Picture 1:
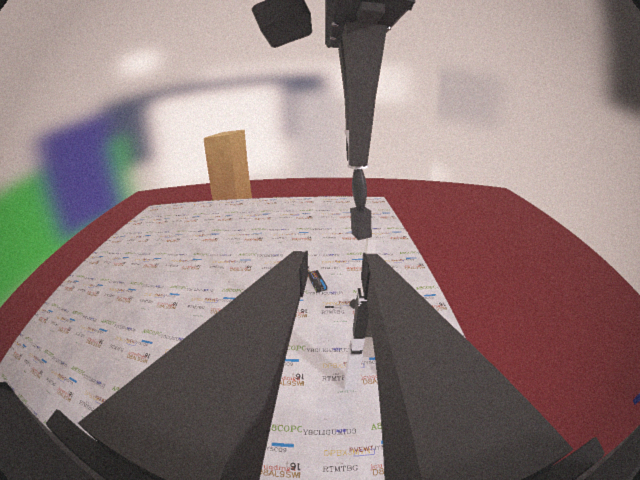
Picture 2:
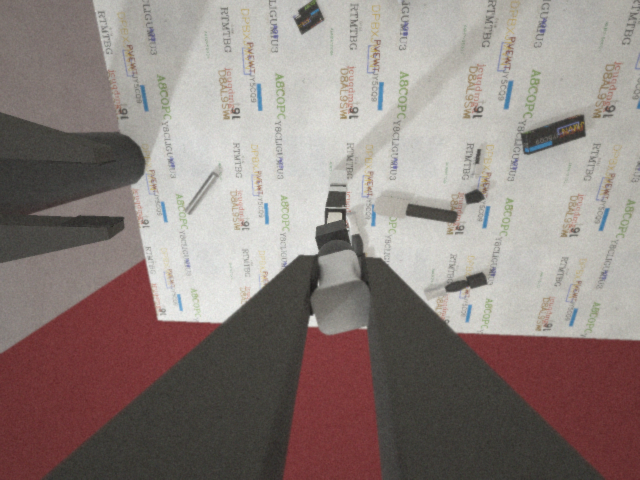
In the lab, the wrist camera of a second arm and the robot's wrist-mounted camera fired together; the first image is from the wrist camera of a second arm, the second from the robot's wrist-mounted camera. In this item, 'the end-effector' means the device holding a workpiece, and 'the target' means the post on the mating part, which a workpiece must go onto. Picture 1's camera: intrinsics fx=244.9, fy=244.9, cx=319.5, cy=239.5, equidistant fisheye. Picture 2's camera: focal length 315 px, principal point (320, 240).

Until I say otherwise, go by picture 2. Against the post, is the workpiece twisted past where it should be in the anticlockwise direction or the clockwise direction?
anticlockwise
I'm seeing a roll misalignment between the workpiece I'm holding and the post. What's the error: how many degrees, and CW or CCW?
16° CCW
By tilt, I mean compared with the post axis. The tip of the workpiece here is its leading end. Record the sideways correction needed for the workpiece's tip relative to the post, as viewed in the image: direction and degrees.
Right, 3°
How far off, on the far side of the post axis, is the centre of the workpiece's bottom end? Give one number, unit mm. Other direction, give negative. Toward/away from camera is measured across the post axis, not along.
-9.2
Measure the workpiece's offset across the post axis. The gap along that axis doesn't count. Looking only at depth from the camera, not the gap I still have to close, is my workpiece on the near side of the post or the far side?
It's on the near side.
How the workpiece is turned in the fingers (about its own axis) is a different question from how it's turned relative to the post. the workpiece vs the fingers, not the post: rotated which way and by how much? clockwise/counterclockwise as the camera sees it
counterclockwise, 16°
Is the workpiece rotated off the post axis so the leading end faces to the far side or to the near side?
far side
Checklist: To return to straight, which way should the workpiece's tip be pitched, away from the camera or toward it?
The tip should be pitched 6° toward the camera.
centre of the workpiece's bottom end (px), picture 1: (361, 235)
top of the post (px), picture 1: (371, 236)
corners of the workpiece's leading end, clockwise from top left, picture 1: (351, 233), (364, 230), (372, 237), (358, 240)
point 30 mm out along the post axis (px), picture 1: (374, 205)
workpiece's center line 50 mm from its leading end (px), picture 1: (358, 178)
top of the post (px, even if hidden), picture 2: (332, 248)
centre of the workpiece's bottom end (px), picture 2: (332, 234)
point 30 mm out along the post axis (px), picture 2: (330, 271)
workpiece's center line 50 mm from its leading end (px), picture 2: (336, 262)
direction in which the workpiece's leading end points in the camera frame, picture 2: [0.01, -0.25, 0.97]
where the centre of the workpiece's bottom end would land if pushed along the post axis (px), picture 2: (332, 233)
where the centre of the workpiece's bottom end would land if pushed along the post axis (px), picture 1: (361, 236)
